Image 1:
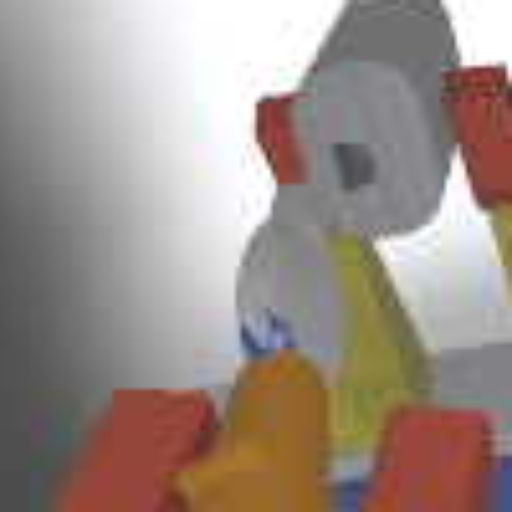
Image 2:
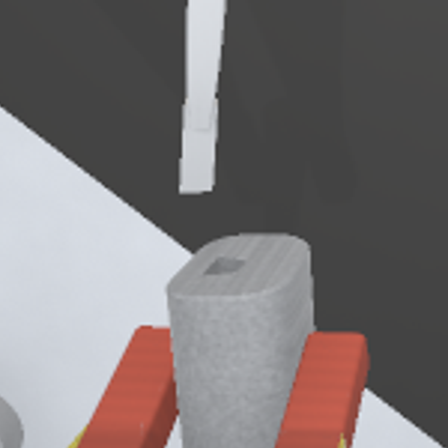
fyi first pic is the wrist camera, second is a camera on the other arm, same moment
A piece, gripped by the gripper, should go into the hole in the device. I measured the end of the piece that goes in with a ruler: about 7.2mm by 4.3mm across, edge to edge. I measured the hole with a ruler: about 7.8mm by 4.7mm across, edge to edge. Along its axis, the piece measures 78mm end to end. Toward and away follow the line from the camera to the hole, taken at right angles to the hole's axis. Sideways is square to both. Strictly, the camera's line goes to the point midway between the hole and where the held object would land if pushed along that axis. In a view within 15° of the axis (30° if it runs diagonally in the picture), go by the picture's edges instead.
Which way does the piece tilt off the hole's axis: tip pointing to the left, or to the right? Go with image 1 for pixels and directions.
Left
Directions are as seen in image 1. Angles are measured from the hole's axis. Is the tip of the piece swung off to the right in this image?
No.
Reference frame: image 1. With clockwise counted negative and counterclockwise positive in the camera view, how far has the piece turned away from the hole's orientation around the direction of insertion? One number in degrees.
+16.9°
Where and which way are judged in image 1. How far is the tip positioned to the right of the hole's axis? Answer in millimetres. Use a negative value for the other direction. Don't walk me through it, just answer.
-3.7
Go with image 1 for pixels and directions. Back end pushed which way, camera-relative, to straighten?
Away from the camera.
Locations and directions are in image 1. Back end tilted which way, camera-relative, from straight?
Toward the camera.
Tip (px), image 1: (307, 200)
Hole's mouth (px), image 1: (354, 165)
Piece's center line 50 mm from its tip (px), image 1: (276, 419)
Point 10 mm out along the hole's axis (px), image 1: (340, 198)
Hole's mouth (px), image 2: (225, 265)
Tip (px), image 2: (197, 185)
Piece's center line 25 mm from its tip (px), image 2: (207, 13)
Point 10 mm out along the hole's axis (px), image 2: (220, 200)
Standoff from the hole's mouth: 11.8 mm
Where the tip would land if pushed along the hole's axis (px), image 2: (204, 262)
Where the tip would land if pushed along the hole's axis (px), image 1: (325, 162)
